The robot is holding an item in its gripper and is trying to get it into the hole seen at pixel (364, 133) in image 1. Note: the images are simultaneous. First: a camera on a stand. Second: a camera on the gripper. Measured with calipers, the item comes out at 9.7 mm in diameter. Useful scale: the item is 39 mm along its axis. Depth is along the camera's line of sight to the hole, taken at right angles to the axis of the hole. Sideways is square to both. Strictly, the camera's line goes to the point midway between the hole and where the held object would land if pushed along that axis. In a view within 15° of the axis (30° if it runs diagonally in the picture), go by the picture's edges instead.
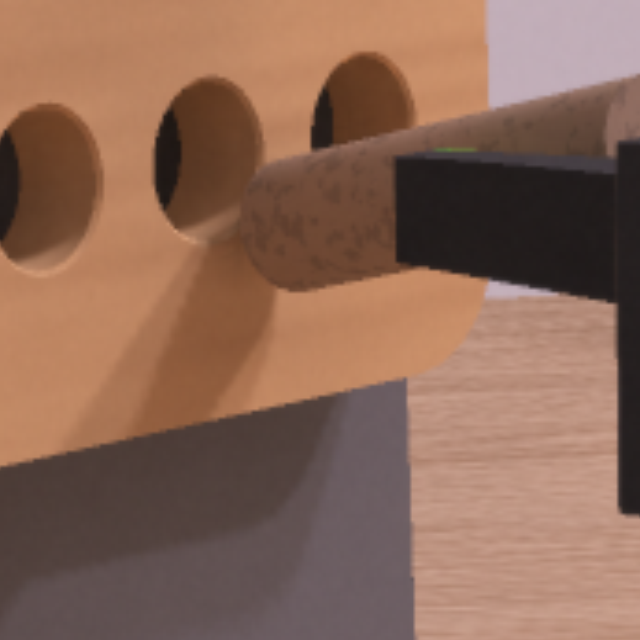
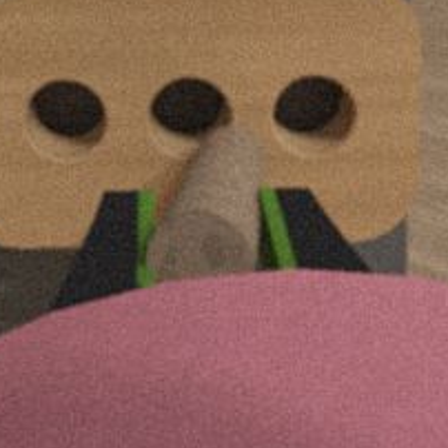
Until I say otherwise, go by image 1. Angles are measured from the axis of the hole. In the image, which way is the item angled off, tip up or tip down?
Tip down

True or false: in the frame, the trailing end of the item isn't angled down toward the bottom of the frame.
True

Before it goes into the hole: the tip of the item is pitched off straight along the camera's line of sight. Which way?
Away from the lens

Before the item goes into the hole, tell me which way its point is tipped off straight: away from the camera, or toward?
Away

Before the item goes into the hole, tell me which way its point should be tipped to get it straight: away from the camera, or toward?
Toward

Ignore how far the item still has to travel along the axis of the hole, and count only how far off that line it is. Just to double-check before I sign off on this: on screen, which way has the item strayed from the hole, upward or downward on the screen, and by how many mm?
Downward, 6.9 mm

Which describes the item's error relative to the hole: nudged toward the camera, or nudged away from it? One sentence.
It's nudged toward the camera.
